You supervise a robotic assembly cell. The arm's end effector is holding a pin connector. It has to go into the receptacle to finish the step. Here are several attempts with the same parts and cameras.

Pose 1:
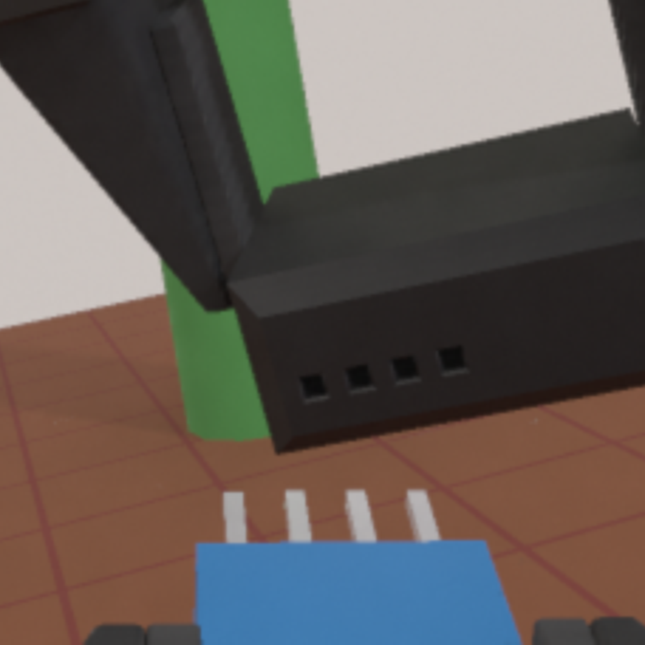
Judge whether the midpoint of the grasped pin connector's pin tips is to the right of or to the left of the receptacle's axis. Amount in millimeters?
Left, 2.1 mm
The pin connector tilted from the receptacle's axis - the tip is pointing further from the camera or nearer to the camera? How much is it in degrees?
Nearer, 2°
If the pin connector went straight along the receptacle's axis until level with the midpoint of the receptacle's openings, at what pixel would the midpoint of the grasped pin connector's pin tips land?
(358, 339)

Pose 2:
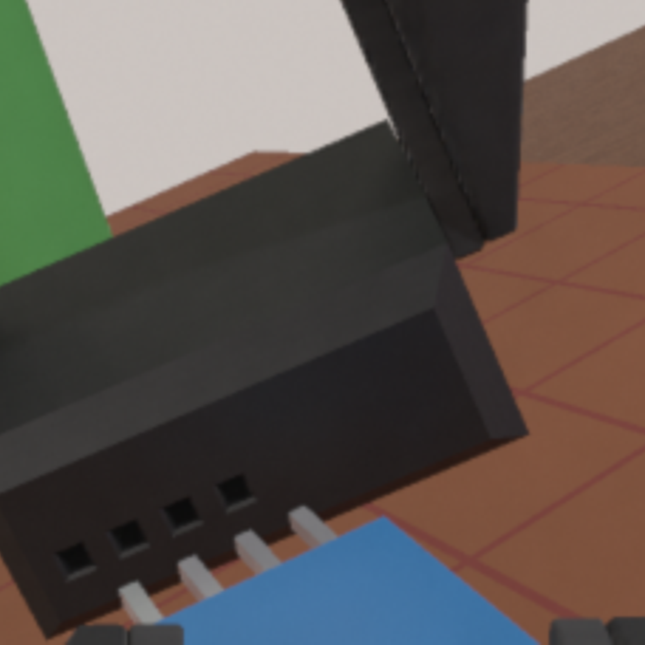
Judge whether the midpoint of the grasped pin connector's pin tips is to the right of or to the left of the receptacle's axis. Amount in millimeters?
Right, 3.6 mm
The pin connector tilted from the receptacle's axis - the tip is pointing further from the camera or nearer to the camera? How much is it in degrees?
Further, 9°
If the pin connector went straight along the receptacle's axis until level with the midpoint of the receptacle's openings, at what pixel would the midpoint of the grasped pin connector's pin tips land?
(214, 501)

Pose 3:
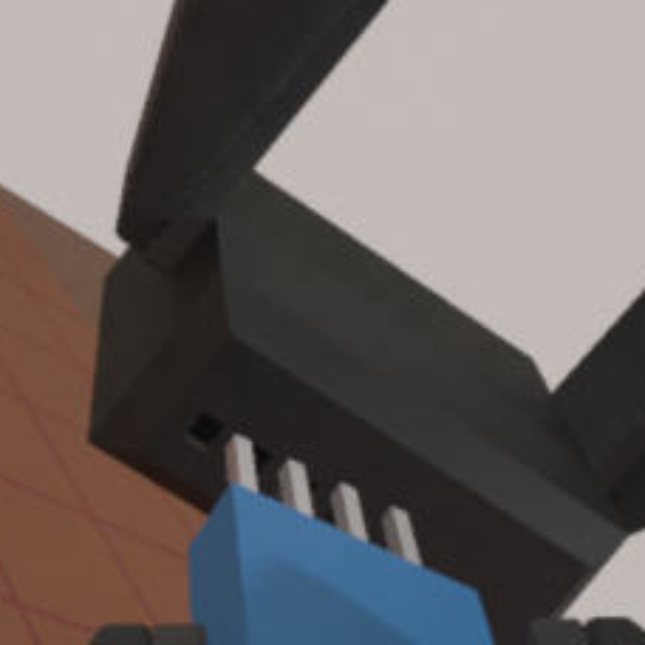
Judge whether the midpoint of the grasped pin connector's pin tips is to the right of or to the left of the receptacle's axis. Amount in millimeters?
Right, 2.4 mm
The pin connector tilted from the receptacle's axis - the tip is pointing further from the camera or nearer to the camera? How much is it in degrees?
Nearer, 5°
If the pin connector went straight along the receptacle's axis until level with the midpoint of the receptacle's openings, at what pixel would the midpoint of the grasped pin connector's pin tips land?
(307, 428)

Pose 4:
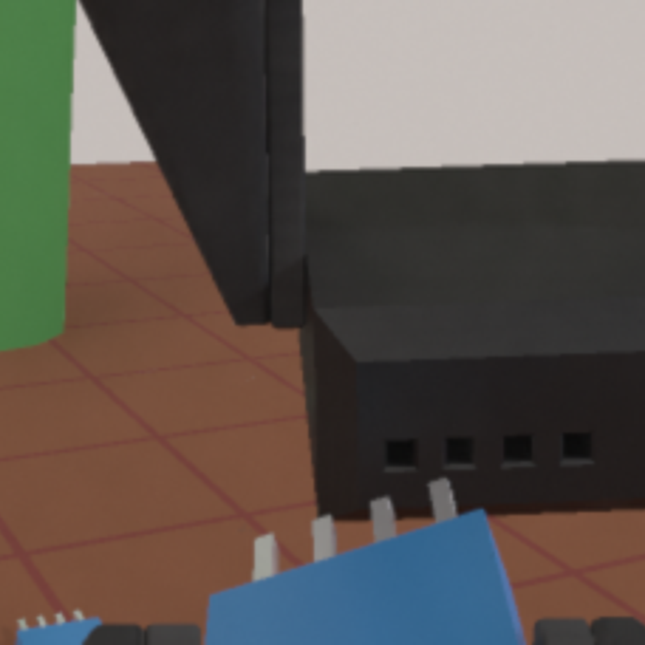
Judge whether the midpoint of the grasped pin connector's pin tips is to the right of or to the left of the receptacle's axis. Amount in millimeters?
Left, 8.6 mm
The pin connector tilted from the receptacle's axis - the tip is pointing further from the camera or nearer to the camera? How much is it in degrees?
Further, 4°
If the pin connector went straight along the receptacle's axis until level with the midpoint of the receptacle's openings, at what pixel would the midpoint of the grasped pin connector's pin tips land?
(349, 492)

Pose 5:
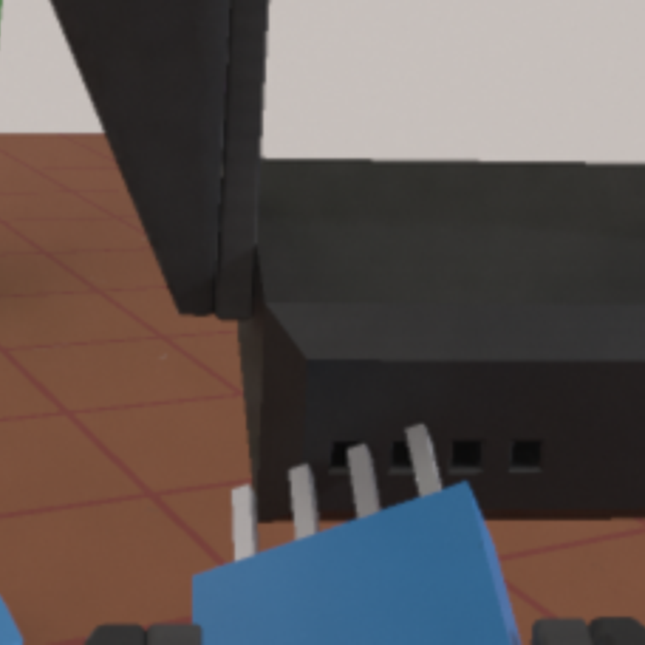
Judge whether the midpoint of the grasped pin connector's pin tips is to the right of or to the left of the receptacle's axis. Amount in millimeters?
Left, 6.0 mm
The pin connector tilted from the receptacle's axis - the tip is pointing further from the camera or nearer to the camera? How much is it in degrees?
Nearer, 8°
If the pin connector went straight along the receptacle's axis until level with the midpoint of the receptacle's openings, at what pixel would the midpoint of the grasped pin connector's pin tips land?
(329, 457)
